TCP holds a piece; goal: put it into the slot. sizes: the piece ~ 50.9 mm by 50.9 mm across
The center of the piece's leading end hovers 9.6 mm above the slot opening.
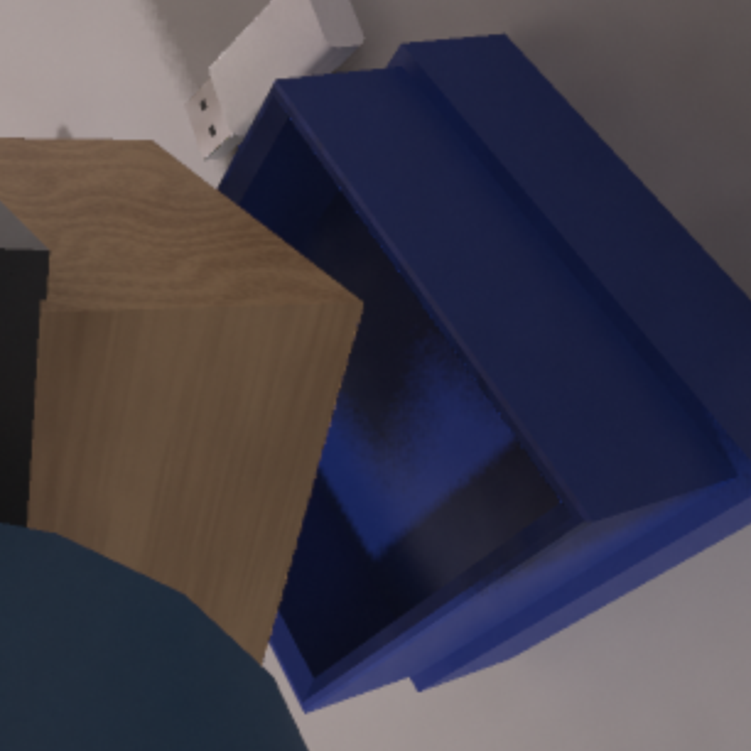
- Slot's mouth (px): x=288, y=415
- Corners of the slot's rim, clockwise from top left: x=274, y=118, x=545, y=506, x=301, y=683, x=138, y=361
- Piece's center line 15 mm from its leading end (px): x=90, y=400
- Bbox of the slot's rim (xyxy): [138, 118, 545, 683]
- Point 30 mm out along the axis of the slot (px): x=76, y=465
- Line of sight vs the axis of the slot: 55 degrees
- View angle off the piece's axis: 63 degrees
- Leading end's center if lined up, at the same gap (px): x=224, y=430
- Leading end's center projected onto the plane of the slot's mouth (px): x=265, y=381
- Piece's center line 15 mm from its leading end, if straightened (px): x=97, y=418
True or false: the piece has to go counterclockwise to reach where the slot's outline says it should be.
False.
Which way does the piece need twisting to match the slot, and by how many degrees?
Clockwise, 27°
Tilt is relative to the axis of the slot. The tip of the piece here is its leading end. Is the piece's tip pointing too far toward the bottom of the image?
Yes
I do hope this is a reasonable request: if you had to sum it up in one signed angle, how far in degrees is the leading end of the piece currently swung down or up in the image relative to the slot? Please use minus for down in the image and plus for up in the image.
-9°
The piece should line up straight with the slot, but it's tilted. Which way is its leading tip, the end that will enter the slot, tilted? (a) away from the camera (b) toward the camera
b
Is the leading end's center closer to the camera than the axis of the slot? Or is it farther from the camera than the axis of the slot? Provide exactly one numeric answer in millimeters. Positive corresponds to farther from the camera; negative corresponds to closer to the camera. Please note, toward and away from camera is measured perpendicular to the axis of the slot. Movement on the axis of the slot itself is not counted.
2.9
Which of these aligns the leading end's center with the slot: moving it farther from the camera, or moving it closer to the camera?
Closer
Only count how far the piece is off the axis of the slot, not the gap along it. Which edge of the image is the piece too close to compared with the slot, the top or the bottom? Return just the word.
top
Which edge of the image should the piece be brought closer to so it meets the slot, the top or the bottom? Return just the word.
bottom
